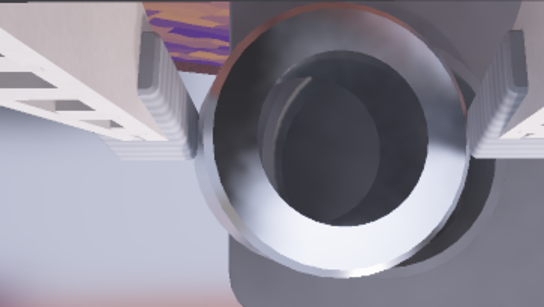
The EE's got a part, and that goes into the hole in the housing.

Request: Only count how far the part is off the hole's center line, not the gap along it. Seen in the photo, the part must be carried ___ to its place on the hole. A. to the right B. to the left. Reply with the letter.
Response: A

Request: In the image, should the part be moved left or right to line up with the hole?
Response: Right

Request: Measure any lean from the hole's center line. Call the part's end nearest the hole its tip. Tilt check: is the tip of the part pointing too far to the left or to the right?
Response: left
